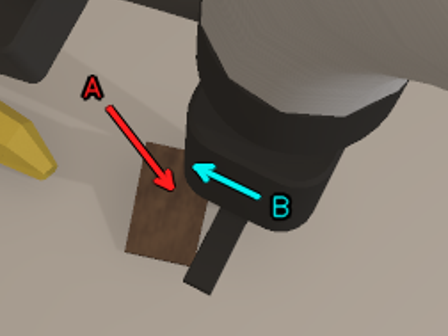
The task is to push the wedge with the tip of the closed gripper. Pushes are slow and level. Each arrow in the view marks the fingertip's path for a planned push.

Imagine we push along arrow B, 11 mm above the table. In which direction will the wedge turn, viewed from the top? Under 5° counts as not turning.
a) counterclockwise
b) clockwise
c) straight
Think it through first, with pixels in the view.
The push goes from (257, 196) to (196, 166).
In the view, it goes mostly left.
The center of mass is at (172, 194).
The push's line passes above the center of mass.
Pushing left, above the center of mass, turns it counterclockwise.
Answer: a
